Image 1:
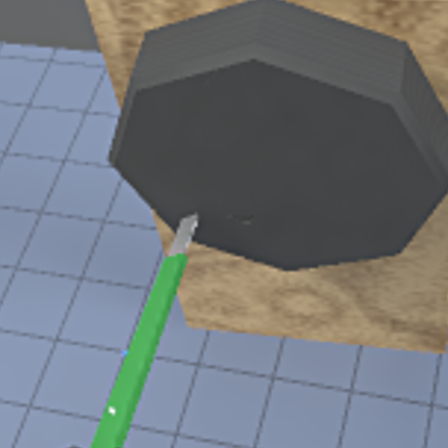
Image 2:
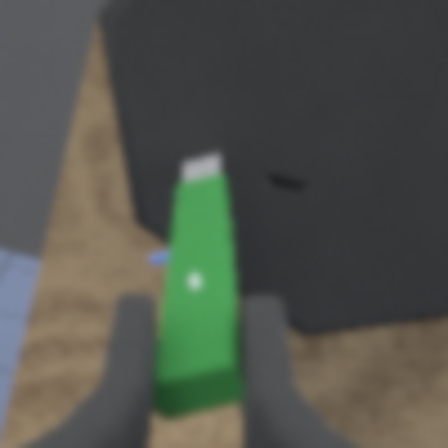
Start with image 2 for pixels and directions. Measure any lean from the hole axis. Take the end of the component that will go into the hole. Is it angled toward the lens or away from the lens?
Away from the lens
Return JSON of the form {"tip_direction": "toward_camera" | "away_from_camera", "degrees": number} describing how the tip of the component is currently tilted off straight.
{"tip_direction": "away_from_camera", "degrees": 8}
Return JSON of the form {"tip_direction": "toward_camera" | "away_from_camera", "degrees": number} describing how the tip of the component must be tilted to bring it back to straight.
{"tip_direction": "toward_camera", "degrees": 8}
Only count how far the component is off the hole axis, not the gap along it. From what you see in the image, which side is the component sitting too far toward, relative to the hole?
The left
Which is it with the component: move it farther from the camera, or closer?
Move it farther from the camera, 4 mm.
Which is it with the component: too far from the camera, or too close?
Too close to the camera, 4 mm.
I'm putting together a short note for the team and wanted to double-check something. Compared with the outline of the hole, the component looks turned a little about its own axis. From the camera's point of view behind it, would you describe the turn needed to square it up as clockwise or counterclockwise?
Clockwise
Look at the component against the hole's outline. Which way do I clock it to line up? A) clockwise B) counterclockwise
A
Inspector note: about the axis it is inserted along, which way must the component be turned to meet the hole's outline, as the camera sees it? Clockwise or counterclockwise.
clockwise
